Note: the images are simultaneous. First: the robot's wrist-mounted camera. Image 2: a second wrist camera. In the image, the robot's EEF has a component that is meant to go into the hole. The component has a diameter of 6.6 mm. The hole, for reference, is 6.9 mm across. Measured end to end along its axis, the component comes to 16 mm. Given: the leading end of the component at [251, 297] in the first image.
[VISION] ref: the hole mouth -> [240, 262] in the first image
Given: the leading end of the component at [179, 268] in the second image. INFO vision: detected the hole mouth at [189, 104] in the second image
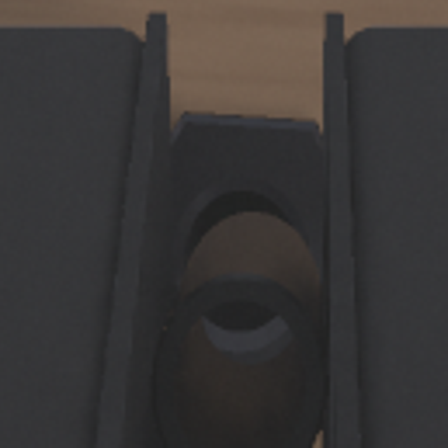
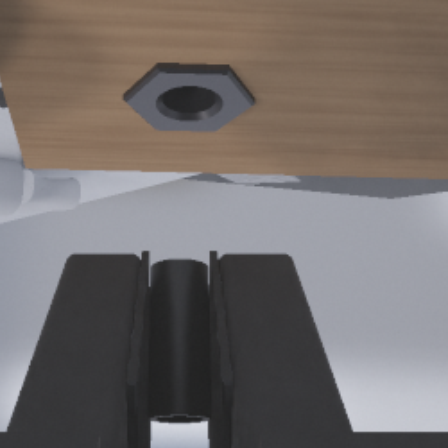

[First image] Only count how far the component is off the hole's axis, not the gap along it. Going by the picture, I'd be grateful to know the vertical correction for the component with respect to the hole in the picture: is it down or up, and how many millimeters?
Down, 1.6 mm

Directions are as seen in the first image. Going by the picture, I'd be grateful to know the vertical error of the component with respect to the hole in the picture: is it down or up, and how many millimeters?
Up, 1.6 mm

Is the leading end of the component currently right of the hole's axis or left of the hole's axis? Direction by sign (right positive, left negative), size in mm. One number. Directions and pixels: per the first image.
1.2

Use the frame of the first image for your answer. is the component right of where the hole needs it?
yes
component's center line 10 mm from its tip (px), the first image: [244, 346]
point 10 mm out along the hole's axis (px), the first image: [233, 295]
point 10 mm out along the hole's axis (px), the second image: [189, 175]
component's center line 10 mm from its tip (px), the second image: [179, 358]
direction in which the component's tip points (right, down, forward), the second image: [0.00, -0.87, 0.49]
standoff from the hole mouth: 20.9 mm
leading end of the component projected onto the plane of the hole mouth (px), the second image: [179, 111]
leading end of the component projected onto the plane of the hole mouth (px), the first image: [261, 229]

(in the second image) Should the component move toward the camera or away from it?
toward

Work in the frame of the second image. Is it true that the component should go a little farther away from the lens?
No
